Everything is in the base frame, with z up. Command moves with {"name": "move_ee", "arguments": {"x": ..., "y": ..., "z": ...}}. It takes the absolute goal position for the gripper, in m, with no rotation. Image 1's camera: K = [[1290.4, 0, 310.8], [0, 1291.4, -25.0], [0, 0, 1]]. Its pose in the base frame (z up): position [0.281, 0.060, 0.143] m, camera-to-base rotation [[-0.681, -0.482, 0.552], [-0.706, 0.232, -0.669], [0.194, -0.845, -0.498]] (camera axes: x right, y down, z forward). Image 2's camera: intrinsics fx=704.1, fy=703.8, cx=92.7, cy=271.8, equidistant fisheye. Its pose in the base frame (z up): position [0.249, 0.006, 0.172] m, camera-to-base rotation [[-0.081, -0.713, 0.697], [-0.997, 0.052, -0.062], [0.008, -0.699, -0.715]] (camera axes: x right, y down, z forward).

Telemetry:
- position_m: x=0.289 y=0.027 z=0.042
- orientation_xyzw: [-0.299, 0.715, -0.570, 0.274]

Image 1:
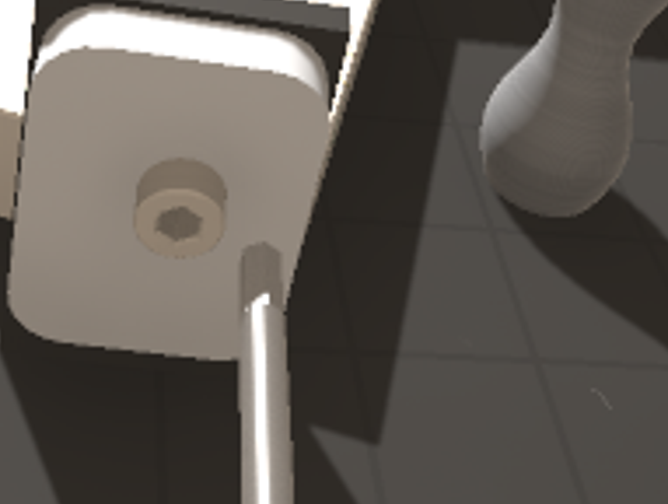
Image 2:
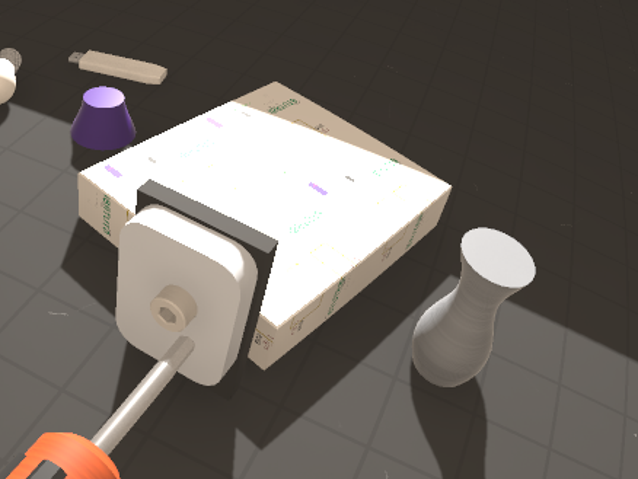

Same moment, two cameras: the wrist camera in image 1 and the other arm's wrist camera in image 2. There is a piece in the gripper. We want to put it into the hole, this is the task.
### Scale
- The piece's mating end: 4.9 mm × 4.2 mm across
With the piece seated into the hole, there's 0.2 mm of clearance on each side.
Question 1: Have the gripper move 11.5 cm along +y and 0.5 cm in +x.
{"name": "move_ee", "arguments": {"x": 0.294, "y": 0.142, "z": 0.042}}
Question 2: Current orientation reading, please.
[-0.299, 0.715, -0.570, 0.274]
